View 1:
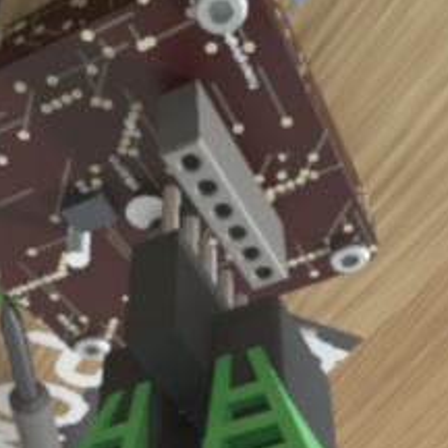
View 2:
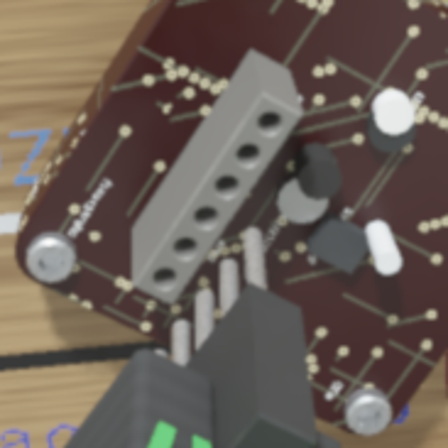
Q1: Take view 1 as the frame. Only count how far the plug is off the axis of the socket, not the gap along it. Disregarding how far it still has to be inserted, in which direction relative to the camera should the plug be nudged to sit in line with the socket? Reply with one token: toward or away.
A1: away
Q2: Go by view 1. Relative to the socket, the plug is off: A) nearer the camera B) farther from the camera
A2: A
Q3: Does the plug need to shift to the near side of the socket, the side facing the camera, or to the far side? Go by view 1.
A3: far
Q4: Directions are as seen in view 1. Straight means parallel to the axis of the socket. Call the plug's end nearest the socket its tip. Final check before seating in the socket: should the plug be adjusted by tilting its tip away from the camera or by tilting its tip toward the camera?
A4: It should be adjusted by tilting its tip 5.8° toward the camera.
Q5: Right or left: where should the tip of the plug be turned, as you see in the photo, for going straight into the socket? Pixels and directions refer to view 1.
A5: left
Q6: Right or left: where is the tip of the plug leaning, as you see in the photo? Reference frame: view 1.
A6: right
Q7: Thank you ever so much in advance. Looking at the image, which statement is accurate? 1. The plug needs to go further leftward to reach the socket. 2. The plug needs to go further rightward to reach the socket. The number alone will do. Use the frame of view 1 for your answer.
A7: 2
